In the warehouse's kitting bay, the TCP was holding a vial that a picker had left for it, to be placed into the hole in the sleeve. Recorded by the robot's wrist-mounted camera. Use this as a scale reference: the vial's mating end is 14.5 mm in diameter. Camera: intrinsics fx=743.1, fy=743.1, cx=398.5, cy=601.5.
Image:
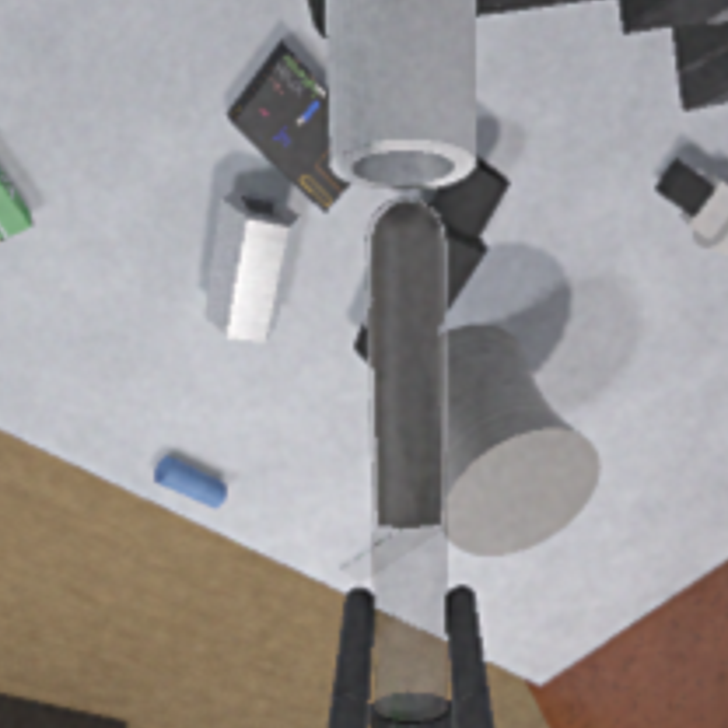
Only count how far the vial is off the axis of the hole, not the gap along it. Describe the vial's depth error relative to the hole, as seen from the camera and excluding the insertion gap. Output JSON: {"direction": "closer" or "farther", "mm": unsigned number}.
{"direction": "farther", "mm": 11}
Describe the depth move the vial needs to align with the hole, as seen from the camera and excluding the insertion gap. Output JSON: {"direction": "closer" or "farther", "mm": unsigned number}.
{"direction": "closer", "mm": 11}
